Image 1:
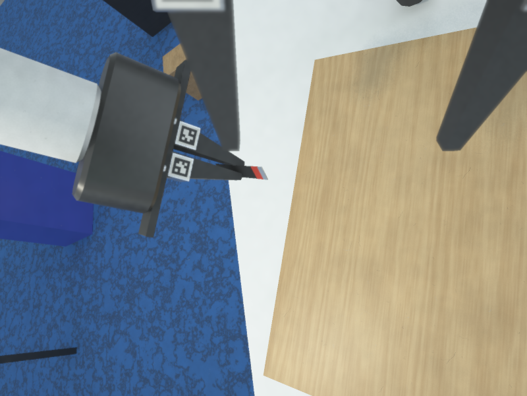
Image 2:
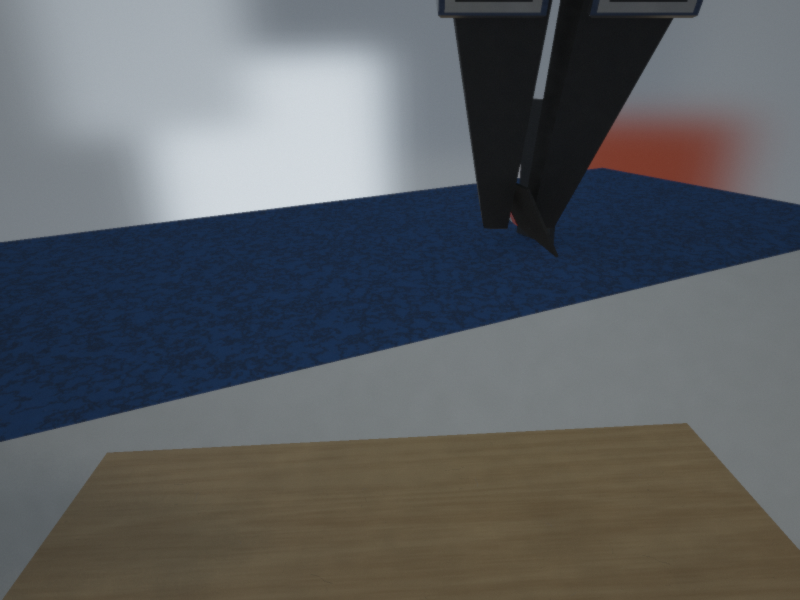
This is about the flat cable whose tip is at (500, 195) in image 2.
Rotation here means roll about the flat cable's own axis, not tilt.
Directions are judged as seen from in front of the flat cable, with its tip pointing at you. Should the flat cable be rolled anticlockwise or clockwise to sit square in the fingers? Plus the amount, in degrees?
anticlockwise, 27.3°
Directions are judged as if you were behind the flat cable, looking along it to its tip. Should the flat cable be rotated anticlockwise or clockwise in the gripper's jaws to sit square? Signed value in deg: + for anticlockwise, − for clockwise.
-27.3
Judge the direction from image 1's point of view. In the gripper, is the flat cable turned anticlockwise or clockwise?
clockwise
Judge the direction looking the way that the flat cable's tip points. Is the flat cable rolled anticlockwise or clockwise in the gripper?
anticlockwise
